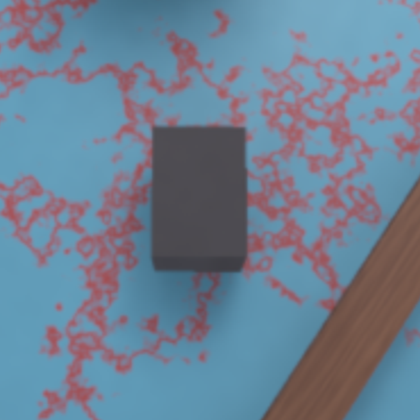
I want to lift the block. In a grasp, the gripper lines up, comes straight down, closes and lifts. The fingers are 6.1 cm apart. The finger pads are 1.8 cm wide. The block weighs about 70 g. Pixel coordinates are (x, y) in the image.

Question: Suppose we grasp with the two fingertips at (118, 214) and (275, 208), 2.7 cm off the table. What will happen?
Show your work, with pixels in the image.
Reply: Way in: clear.
The fingers overlap it by 1.7 cm from their tips.
Width at the pads: 3.5 cm
Once gripped, the pads press on it head-on.
Weight: about 70 g
Center of mass: (198, 202), 0.5 cm horizontally from the middle of where it's gripped
The pads can hold that.
Answer: It's held firmly, and lifts cleanly.
